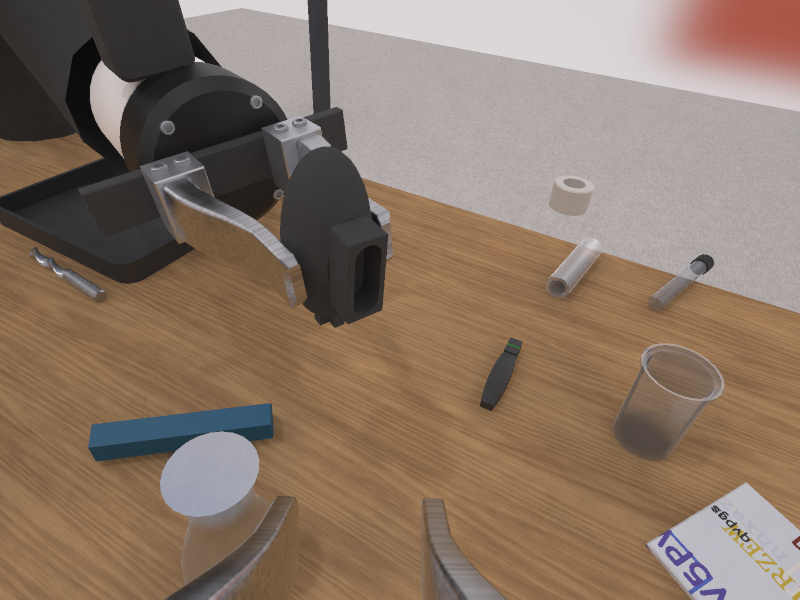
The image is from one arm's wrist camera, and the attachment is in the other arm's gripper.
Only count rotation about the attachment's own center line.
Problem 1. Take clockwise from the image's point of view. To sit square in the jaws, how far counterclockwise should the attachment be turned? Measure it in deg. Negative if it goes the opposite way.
6
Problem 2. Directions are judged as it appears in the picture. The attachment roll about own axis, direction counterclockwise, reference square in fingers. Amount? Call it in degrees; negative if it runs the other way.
-6
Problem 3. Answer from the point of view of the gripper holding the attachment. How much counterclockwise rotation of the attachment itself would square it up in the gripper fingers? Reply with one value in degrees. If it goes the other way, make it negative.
-6
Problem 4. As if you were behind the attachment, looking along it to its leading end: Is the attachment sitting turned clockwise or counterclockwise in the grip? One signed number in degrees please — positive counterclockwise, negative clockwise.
6
